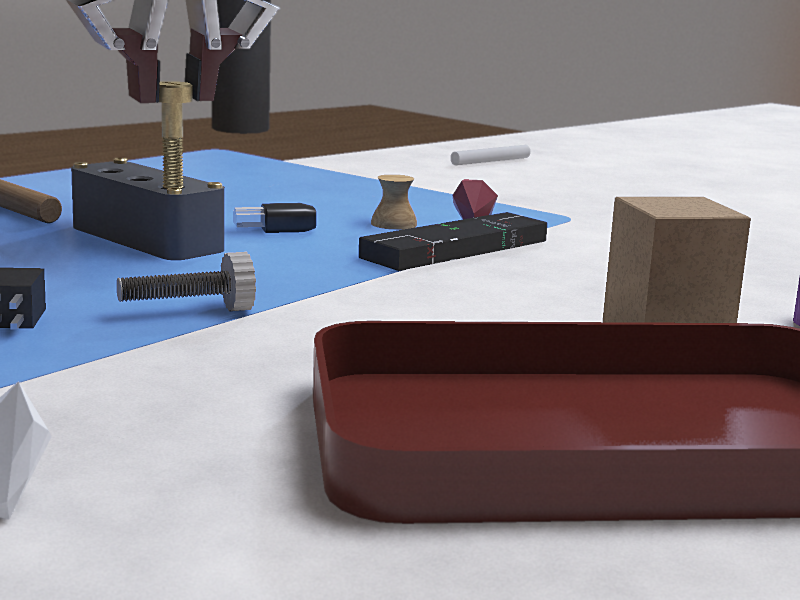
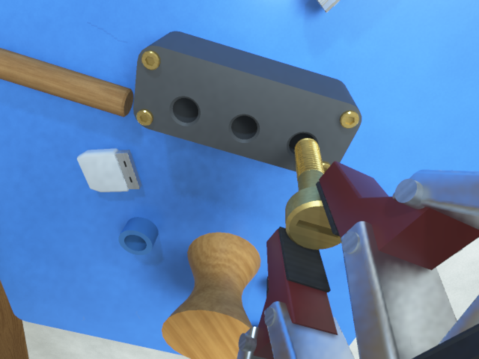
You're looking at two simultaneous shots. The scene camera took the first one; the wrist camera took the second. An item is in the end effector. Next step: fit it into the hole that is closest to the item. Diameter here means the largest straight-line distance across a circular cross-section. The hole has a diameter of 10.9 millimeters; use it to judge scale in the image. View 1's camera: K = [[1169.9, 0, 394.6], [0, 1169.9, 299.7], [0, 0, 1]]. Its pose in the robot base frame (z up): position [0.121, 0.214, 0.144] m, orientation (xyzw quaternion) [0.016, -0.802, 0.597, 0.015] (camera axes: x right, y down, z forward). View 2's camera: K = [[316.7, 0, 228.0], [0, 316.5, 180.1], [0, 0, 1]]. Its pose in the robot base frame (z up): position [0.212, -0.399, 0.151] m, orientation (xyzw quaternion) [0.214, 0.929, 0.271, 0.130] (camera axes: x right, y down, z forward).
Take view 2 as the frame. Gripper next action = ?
Move the item 2 mm left and 1 mm towards the camera. Then push it straight in.
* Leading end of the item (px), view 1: [173, 187]
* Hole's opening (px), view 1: [171, 186]
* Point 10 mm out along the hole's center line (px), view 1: [170, 166]
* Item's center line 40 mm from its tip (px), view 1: [171, 102]
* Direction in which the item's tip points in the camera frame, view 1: [-0.04, 0.96, 0.28]
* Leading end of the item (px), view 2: [306, 148]
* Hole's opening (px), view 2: [302, 146]
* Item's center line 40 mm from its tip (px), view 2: [315, 209]
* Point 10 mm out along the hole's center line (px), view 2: [304, 158]
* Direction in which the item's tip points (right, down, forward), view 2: [0.13, -0.56, 0.82]
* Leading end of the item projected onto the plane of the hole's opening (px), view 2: [306, 148]
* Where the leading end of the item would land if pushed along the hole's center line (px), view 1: [173, 187]
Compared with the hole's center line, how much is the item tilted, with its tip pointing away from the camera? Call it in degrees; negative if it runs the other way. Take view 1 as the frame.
0
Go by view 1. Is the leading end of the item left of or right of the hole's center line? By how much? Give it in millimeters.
Right, 1 mm
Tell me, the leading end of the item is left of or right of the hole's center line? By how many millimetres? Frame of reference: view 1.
Right, 1 mm
